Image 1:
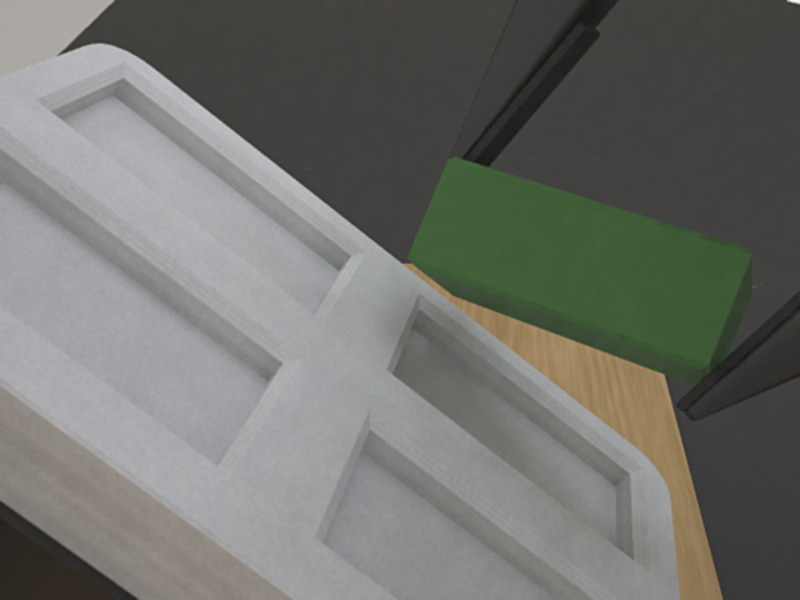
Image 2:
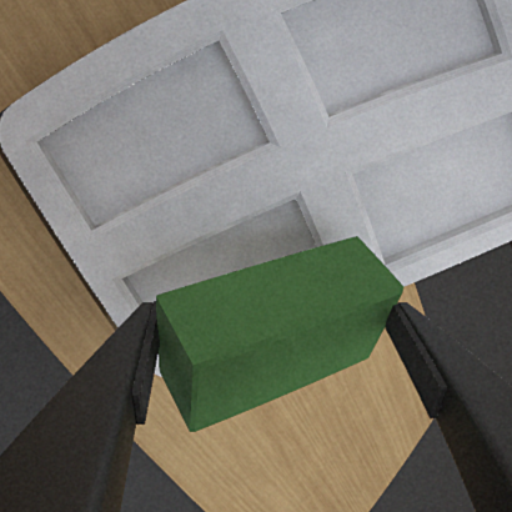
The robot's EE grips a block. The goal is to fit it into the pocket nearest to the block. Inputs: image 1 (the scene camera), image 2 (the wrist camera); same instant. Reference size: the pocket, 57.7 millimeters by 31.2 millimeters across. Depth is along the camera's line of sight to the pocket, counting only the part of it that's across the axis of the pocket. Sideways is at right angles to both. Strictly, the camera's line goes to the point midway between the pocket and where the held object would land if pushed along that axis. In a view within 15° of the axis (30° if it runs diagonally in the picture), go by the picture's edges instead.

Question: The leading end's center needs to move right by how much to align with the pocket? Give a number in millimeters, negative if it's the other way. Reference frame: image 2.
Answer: -8
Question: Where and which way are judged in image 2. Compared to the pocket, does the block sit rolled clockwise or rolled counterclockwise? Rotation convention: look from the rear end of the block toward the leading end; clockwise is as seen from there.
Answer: clockwise
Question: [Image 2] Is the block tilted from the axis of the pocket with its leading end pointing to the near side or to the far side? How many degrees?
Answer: 24 deg to the near side
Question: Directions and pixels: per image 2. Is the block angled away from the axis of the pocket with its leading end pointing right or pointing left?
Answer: left
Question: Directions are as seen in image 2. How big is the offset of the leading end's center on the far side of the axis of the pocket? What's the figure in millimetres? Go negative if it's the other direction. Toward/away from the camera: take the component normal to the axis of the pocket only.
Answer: -5
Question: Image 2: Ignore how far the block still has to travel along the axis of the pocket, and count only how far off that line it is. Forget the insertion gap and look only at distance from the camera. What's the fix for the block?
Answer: Move it away from the camera.
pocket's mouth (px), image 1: [527, 424]
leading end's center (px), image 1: [562, 328]
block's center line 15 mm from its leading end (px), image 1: [592, 253]
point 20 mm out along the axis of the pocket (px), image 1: [596, 356]
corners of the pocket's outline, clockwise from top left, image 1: [425, 302], [636, 468], [641, 559], [397, 371]
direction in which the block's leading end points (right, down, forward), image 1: [-0.38, 0.92, -0.07]
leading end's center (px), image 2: [257, 300]
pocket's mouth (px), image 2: [228, 285]
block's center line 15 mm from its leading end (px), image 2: [287, 343]
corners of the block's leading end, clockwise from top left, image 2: [158, 294], [352, 237], [327, 305], [160, 365]
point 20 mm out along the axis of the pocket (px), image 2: [229, 318]
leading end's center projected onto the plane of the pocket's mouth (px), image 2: [252, 267]
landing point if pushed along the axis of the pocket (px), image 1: [490, 401]
